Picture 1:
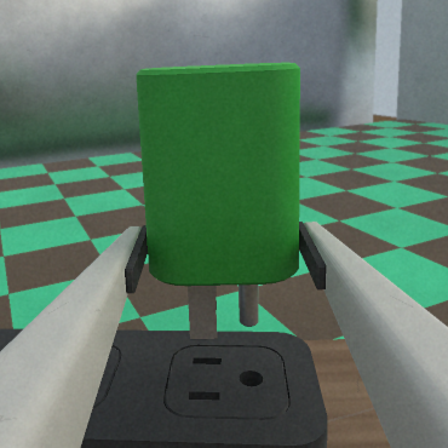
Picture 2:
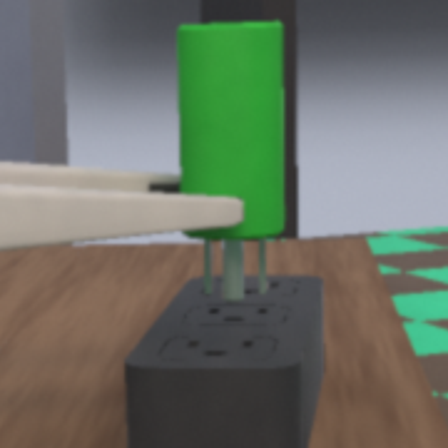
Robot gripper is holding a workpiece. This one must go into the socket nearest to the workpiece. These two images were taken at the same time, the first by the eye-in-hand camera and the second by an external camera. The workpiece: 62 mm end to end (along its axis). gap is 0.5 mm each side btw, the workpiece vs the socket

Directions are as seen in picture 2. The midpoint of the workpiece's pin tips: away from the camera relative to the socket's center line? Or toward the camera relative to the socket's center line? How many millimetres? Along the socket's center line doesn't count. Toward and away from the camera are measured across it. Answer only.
0.3 mm toward
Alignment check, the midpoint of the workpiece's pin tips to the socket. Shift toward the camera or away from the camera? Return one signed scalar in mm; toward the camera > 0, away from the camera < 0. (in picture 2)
-0.3
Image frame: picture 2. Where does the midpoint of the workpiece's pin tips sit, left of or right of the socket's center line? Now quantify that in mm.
4.1 mm right
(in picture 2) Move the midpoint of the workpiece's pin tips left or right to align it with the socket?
left
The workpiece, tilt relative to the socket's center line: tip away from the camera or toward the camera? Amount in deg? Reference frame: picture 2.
0°
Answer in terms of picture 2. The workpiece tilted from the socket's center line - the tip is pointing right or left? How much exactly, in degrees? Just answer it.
0°
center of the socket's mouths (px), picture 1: [226, 377]
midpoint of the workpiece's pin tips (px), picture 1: [225, 323]
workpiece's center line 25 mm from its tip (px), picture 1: [222, 226]
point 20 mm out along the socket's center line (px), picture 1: [224, 302]
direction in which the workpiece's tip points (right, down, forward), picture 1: [0.04, 0.98, 0.21]
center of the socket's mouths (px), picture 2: [218, 348]
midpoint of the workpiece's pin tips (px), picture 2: [234, 296]
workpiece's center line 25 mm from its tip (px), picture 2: [233, 188]
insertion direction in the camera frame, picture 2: [0.04, 0.98, 0.19]
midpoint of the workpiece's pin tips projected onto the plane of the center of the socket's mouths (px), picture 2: [235, 348]
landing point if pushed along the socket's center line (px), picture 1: [226, 366]
